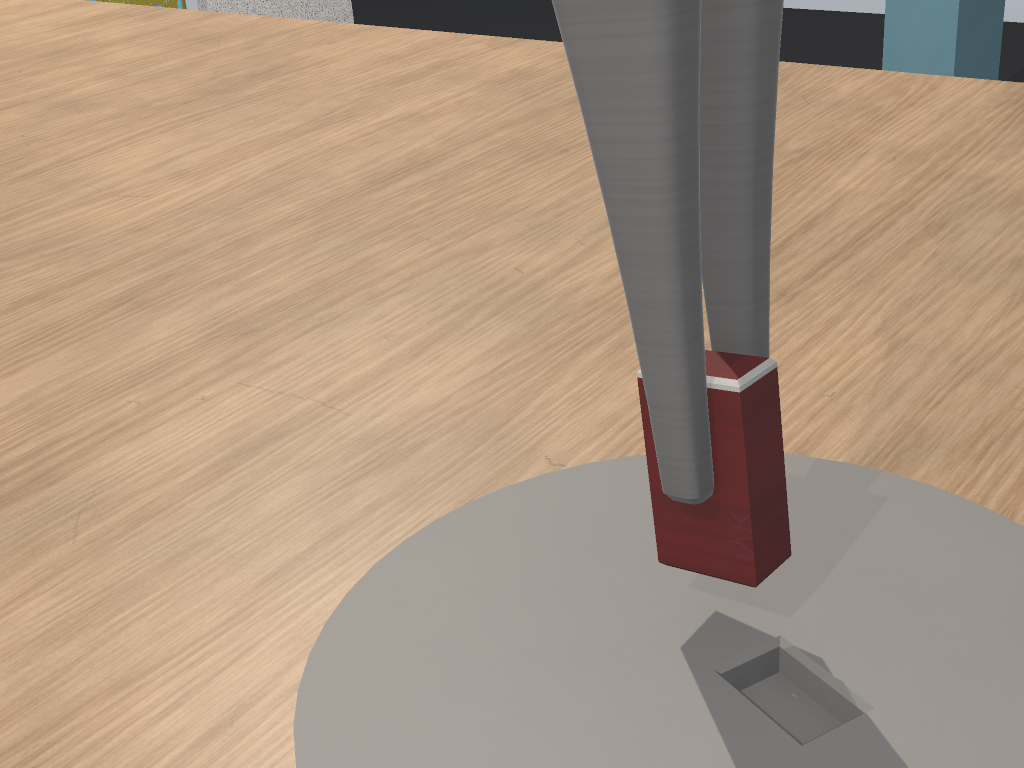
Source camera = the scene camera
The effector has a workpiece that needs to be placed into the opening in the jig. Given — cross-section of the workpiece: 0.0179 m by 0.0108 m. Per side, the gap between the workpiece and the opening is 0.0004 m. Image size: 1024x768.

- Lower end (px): (724, 562)
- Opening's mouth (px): (790, 687)
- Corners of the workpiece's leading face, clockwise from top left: (665, 565), (696, 539), (785, 560), (755, 587)
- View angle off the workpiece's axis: 61.0°
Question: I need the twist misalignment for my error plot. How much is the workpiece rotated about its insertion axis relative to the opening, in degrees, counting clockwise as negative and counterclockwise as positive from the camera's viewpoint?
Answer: 20.9°
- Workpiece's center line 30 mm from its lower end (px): (708, 387)
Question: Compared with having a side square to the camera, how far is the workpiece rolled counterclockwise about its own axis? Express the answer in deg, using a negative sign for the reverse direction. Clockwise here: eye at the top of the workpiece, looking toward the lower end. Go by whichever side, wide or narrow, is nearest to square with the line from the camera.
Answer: -33.9
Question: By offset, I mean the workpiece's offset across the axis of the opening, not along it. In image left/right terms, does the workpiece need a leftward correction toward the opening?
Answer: No
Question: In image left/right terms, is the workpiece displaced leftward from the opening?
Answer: Yes
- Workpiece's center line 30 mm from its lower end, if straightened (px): (724, 395)
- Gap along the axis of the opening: 10 mm
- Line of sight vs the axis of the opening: 49.9°
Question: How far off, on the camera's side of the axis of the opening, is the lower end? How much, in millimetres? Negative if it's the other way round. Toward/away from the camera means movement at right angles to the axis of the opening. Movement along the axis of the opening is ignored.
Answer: -18
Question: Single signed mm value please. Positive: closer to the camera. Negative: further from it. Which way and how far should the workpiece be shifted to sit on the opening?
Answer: 18
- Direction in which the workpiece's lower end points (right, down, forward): [0.14, 0.93, 0.35]
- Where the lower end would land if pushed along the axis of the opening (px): (724, 611)
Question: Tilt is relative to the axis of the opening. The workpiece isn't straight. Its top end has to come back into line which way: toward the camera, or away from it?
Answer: toward
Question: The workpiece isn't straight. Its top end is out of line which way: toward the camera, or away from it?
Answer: away
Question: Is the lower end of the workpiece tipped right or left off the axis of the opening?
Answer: Right
